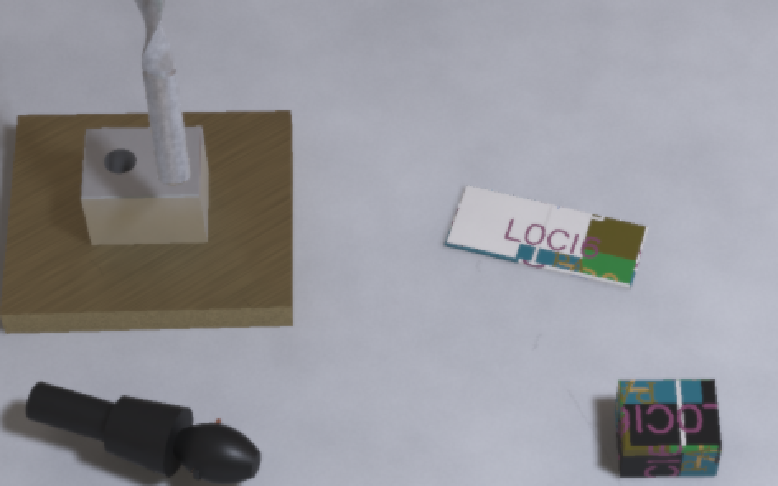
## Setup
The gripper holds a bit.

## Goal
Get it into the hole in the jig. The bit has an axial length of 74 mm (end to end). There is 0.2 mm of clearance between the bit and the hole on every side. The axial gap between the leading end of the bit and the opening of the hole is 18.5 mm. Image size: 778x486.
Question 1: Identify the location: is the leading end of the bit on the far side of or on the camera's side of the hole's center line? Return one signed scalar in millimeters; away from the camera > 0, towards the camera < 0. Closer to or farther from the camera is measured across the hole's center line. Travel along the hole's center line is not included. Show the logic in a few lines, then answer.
Bottom at (174, 178), hole at (120, 161)
Gap along the axis ≈ 18.5 mm
Pushed straight in, it lands at (182, 221)
Its miss has a component of 69.1 px towards the camera
Scale that way ≈ 2.67 px/mm
Offset = 69.1 / 2.67 = 25.9 mm
Answer: -25.9

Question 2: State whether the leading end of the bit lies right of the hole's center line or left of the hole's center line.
right

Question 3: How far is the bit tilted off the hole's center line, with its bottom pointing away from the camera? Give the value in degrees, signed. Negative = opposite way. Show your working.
If it were straight, the bit would be seen about 41° from end-on
It's seen about 61° from end-on
Its back end leans 61 - 41 = 20° away from the camera, so its bottom points towards the camera
Answer: -20

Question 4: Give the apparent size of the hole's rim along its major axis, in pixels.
33

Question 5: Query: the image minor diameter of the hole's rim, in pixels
24

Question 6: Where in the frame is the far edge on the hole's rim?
(117, 149)

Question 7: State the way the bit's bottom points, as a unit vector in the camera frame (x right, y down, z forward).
[-0.01, 0.79, 0.62]

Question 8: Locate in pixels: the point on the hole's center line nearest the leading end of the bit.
(111, 117)

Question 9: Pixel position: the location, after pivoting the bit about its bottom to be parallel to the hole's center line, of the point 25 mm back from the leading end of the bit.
(164, 117)
